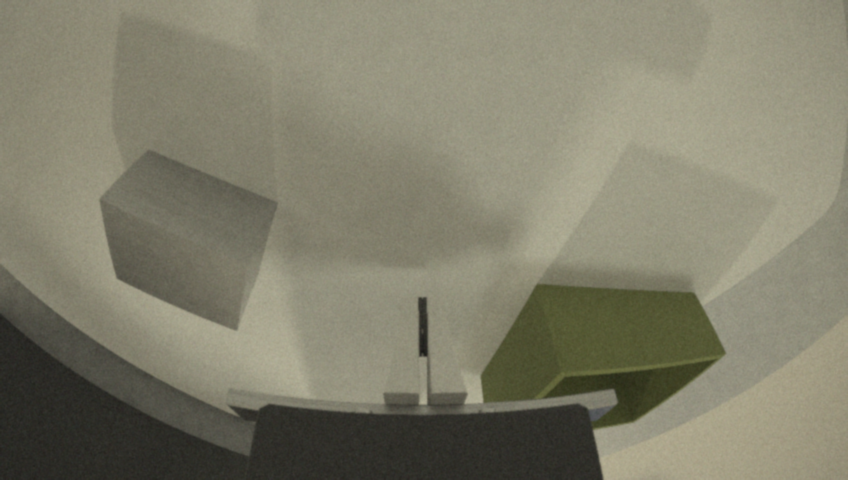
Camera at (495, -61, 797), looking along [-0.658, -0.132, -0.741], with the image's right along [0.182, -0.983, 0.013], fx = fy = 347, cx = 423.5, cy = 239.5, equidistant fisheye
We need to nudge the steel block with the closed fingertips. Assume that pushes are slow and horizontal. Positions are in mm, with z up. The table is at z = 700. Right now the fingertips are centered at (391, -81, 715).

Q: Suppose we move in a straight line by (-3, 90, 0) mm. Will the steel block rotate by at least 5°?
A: Yes
